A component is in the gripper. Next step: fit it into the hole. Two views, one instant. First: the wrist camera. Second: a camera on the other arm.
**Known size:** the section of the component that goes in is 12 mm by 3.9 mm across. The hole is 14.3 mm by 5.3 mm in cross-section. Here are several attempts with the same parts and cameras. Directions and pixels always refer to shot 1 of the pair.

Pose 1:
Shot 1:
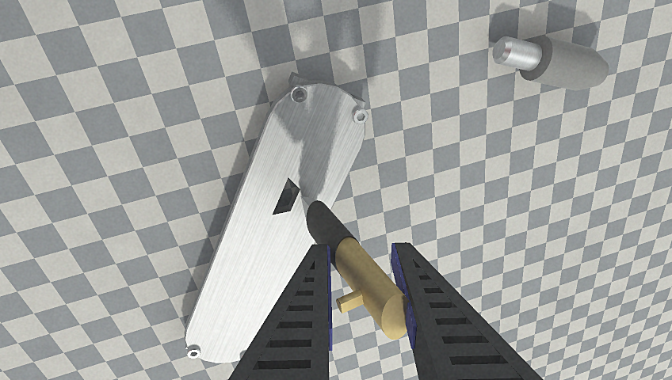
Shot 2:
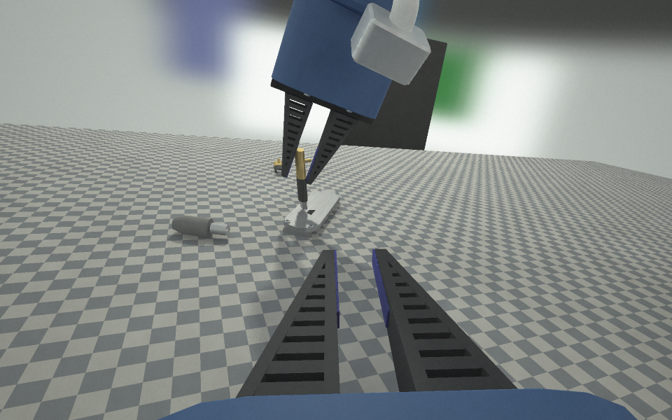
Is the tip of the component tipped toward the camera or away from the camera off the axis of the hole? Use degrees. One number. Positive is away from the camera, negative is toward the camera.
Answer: +1
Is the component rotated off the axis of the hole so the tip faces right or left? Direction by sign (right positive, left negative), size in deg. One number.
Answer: -10
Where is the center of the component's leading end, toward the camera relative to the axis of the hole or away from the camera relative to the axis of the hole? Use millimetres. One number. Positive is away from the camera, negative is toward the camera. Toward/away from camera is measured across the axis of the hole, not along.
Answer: +5
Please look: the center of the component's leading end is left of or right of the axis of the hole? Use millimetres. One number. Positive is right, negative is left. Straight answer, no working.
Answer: +5
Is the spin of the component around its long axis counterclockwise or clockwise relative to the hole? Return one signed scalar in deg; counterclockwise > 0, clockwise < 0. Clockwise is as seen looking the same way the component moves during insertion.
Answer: +33

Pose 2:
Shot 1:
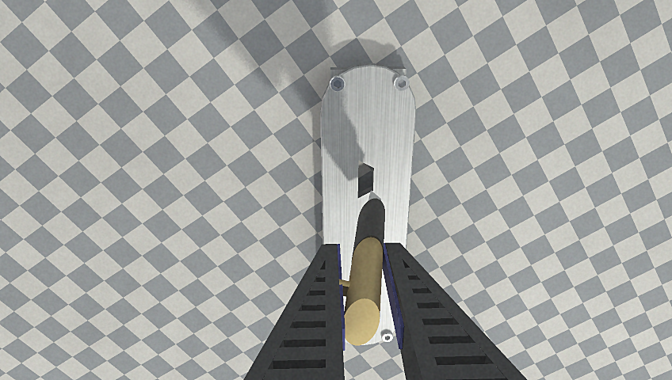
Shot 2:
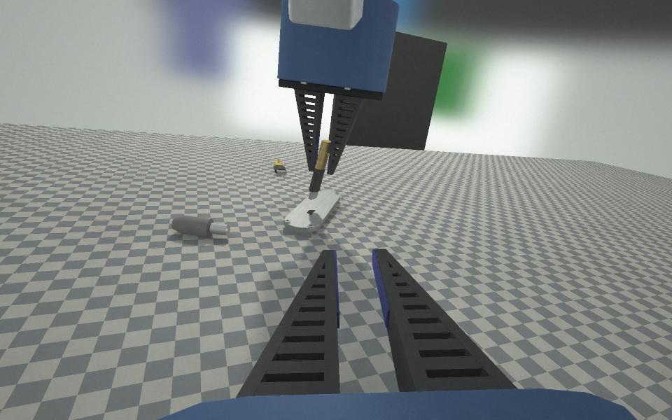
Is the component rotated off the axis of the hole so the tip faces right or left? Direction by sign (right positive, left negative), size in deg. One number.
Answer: +8
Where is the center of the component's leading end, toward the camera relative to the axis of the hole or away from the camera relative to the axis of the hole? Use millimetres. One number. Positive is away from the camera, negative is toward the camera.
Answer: +5
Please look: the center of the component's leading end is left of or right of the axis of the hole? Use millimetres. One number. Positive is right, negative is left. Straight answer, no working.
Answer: 0
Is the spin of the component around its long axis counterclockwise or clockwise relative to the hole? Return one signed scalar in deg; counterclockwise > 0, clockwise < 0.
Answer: -12

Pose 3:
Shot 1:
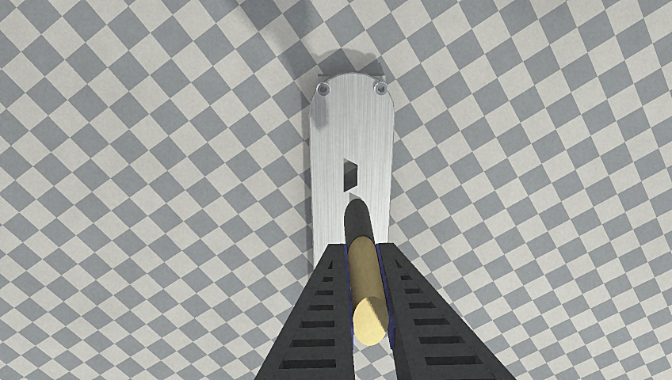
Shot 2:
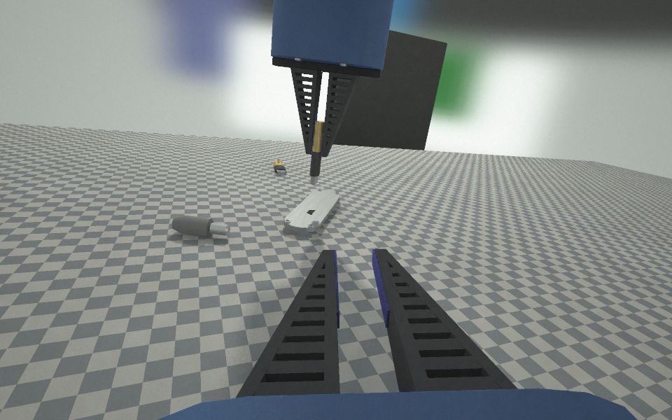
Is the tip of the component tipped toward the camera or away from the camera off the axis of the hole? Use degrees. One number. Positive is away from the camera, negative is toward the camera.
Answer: 0
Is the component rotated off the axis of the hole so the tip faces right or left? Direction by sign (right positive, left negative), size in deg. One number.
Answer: 0
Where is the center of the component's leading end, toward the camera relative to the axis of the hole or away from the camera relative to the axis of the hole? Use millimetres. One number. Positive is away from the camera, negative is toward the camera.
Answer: 0
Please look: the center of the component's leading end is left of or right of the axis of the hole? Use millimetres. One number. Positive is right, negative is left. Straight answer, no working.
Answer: 0
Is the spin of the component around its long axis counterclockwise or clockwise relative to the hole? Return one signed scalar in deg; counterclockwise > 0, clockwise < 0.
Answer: 0

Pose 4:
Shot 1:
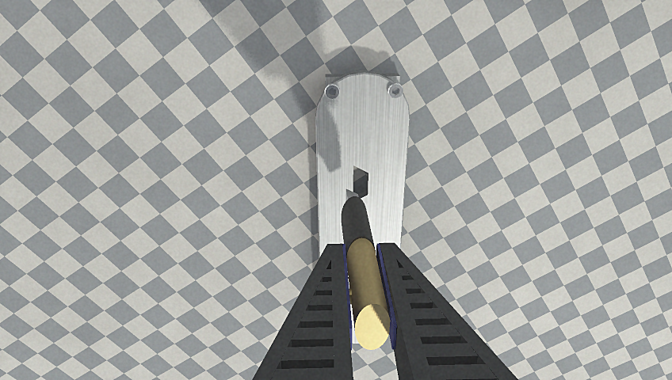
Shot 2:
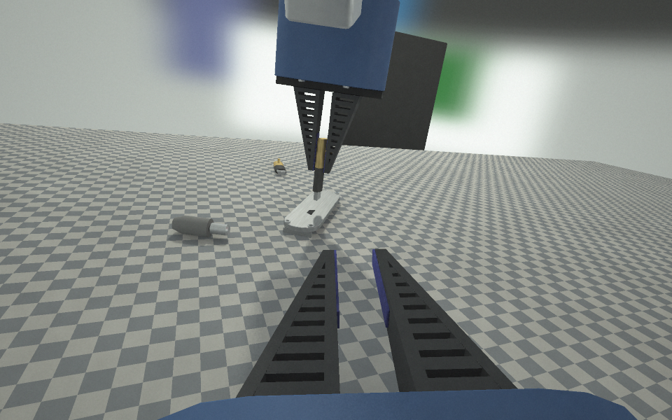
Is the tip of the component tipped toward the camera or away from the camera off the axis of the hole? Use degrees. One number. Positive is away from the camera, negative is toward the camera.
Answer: -2
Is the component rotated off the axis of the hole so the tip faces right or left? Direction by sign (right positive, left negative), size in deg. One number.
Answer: -1
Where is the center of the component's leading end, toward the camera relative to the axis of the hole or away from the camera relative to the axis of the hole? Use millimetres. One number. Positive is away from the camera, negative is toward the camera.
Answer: 0
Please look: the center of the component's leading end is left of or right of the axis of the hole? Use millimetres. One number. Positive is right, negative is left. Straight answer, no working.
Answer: -4
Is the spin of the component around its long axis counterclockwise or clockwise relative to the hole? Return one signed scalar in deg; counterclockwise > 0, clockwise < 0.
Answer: 0
